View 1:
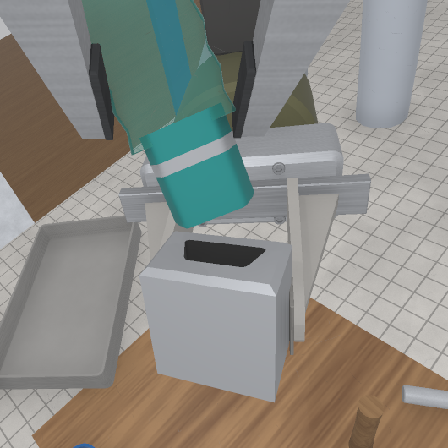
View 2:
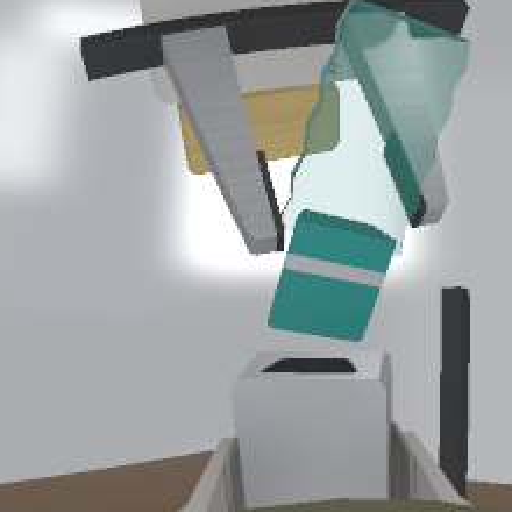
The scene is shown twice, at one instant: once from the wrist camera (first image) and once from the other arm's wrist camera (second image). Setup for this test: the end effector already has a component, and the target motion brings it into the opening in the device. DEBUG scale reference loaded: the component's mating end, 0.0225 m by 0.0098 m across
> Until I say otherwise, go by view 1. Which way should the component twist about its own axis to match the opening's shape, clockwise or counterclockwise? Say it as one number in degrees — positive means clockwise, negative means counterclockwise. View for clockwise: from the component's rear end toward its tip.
22
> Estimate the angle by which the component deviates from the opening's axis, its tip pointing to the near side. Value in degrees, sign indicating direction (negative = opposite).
13
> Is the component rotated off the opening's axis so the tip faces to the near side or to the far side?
near side
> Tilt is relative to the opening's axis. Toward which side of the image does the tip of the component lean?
Right
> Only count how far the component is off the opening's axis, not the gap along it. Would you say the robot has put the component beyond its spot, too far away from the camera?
Yes
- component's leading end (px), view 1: (215, 213)
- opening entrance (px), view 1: (219, 253)
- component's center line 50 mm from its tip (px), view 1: (136, 16)
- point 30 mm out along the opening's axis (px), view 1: (212, 143)
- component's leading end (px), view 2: (311, 325)
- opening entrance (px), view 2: (311, 365)
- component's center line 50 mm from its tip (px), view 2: (380, 112)
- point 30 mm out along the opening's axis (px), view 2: (303, 239)
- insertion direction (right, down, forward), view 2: [0.04, 0.96, 0.27]
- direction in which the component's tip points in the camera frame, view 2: [-0.30, 0.87, 0.40]
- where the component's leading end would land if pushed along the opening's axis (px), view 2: (314, 369)
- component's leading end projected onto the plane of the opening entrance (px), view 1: (217, 248)
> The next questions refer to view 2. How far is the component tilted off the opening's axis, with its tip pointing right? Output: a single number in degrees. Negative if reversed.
-19
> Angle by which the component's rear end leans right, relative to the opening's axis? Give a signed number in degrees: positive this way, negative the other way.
19
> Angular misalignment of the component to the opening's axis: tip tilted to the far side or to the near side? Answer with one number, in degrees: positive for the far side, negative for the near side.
11
